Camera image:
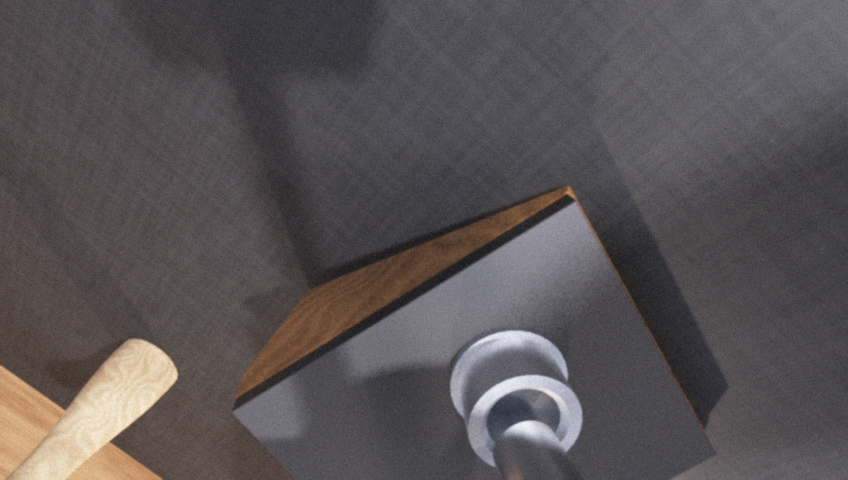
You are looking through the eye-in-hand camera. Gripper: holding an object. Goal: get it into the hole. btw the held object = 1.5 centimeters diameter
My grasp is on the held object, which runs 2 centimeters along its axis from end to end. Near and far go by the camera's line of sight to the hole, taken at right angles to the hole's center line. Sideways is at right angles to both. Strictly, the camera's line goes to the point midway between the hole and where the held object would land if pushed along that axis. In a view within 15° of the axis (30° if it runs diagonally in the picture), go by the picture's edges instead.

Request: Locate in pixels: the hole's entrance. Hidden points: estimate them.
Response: (525, 425)
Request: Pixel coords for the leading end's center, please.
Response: (524, 449)
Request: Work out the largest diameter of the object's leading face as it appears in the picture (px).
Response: 67 px
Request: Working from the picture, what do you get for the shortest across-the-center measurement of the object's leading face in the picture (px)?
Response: 50 px
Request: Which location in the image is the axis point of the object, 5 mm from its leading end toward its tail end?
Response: (533, 464)
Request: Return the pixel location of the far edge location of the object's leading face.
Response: (533, 472)
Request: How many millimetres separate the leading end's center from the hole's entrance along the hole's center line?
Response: 5.0 mm
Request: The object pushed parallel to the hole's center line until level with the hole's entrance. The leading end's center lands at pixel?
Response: (519, 434)
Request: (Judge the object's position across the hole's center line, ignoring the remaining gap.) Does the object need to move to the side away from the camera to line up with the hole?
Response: No
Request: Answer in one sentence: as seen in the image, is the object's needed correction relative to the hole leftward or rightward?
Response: Its needed correction is rightward.
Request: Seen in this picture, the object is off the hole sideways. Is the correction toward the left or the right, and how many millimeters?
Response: Toward the right, 2.1 mm
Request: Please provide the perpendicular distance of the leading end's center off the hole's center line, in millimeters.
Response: 2.8 mm
